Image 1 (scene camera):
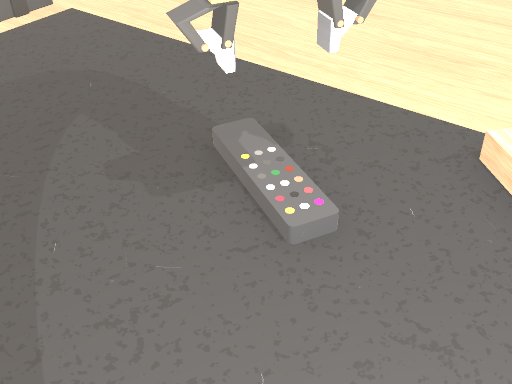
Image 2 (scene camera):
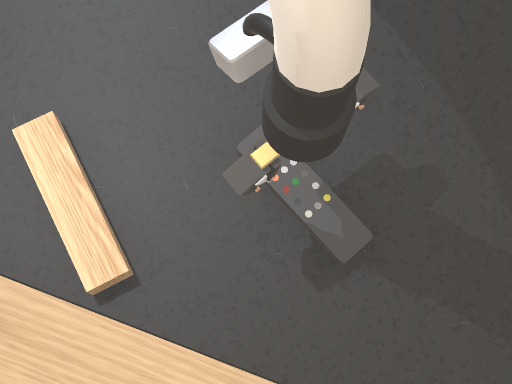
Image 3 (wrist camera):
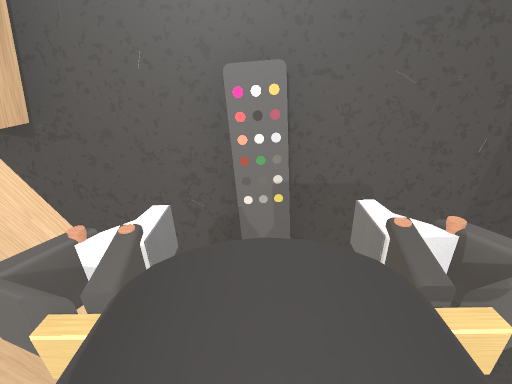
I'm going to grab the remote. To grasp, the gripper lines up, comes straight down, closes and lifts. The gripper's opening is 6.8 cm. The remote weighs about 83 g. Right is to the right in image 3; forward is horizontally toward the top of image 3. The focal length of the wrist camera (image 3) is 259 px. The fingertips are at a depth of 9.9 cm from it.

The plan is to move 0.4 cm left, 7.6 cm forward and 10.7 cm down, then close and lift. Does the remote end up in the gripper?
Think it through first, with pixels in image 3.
Open fingertips: (202, 34) and (309, 29)
Their height above the table: 0.8 cm
Way in: clear.
Between the pads: nothing. They close 0.7 cm to the side of it.
Answer: No.
